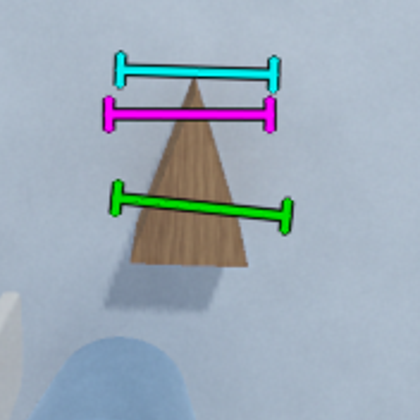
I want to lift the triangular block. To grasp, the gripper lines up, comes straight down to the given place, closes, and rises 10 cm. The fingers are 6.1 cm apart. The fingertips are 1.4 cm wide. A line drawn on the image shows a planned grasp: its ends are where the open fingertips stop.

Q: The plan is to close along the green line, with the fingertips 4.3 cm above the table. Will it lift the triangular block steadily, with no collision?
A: No.
